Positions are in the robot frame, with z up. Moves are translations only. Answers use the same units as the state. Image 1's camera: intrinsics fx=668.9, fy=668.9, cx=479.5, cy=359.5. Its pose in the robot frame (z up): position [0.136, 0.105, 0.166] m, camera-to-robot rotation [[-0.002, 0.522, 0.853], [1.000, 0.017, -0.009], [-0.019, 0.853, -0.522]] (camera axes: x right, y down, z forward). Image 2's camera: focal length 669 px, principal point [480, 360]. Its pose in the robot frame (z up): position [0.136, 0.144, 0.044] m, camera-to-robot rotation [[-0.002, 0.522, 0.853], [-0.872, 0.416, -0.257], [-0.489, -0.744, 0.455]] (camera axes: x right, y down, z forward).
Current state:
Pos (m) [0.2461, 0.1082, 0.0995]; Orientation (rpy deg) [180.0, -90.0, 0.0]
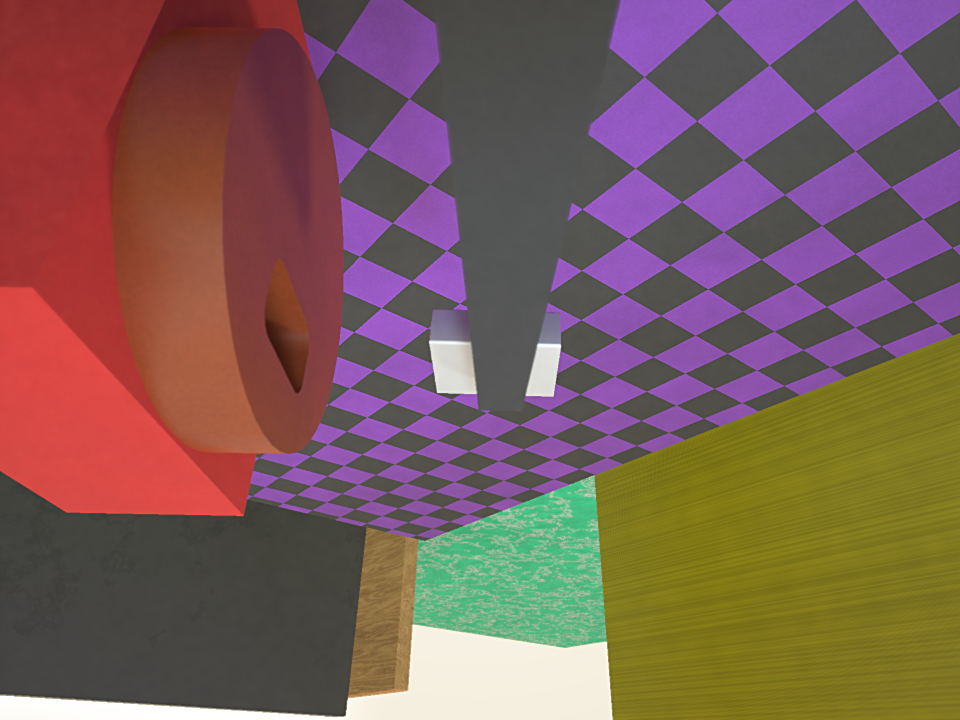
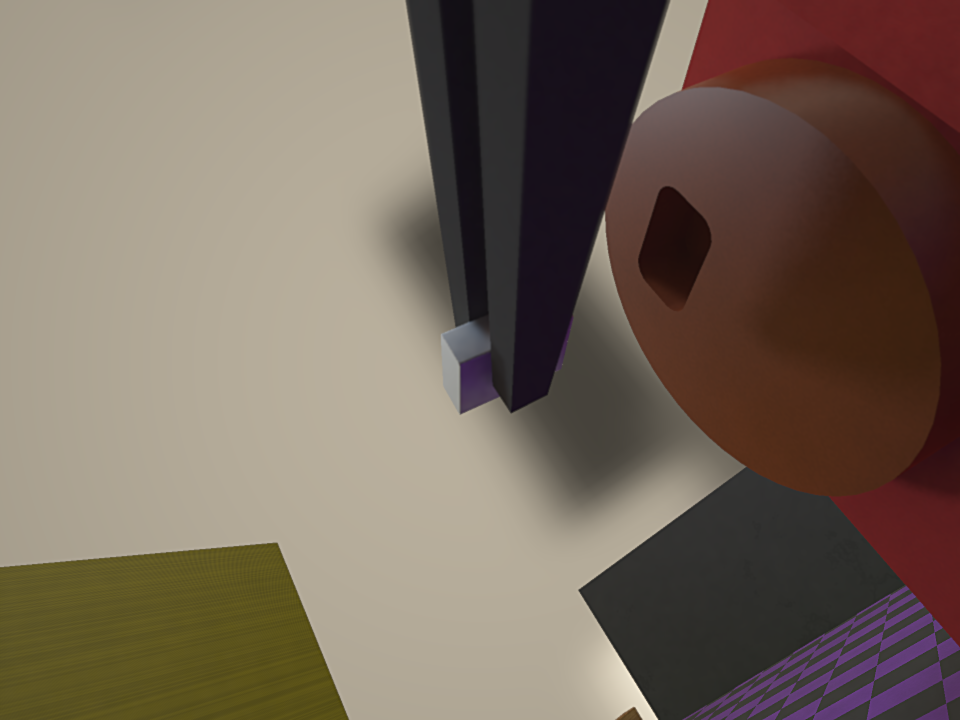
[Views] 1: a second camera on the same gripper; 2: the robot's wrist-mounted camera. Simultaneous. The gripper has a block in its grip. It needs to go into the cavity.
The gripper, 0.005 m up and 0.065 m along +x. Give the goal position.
[0.3111, 0.1082, 0.1045]
